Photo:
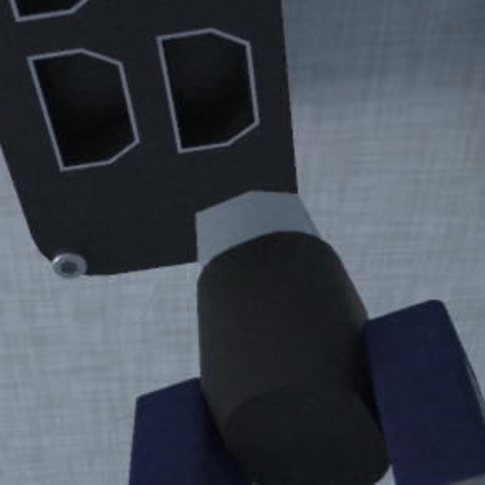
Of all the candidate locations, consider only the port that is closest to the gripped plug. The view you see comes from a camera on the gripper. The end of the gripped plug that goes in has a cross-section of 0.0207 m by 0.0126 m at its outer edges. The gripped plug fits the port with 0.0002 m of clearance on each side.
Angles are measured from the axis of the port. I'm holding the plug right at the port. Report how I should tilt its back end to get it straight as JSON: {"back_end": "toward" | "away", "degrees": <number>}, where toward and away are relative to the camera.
{"back_end": "away", "degrees": 3}
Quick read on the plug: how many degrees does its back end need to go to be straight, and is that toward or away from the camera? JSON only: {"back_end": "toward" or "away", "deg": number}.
{"back_end": "away", "deg": 3}
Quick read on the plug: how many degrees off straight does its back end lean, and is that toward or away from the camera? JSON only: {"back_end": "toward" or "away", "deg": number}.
{"back_end": "toward", "deg": 3}
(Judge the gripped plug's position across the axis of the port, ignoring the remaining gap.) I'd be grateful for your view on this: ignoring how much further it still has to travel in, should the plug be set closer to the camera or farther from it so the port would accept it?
closer
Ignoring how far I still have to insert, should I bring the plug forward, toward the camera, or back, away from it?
I should bring it forward.
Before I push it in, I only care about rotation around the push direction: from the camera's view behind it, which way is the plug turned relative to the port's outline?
Counterclockwise
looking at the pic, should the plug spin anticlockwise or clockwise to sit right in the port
clockwise
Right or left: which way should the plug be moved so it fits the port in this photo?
left
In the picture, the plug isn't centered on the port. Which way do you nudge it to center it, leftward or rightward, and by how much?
Leftward, 4.7 mm
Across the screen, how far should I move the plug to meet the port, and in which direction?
4.7 mm to the left
